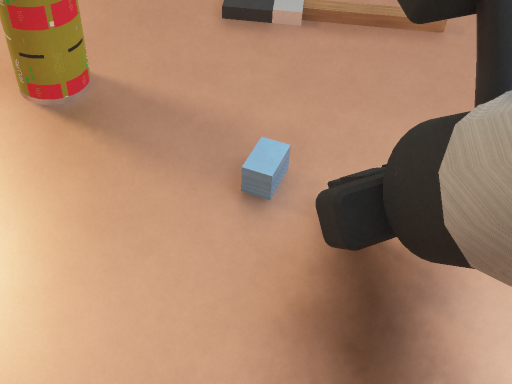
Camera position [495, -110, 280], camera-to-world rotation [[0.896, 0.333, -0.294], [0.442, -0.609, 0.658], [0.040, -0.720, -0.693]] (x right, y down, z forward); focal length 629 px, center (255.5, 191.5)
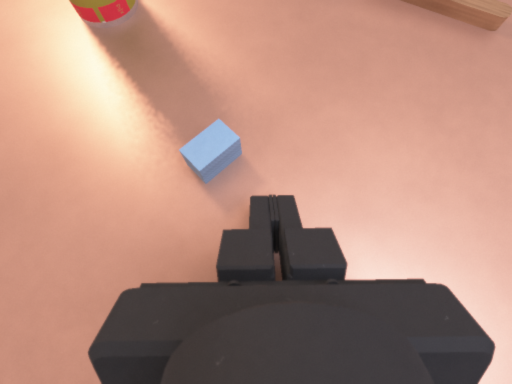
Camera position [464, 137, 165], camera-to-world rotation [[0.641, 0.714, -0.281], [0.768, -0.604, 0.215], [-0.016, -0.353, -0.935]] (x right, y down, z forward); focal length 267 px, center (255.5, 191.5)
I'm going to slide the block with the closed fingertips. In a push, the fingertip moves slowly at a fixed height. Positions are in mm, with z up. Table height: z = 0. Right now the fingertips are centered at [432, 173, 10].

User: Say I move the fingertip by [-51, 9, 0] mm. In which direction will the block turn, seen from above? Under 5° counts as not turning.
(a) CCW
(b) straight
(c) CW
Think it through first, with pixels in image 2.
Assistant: The push goes from [272, 210] to [232, 145].
In image 2, it goes mostly up.
The center of mass is at [212, 151].
The push's line passes right of the center of mass.
Pushing up, right of the center of mass, turns it counterclockwise.
Answer: a
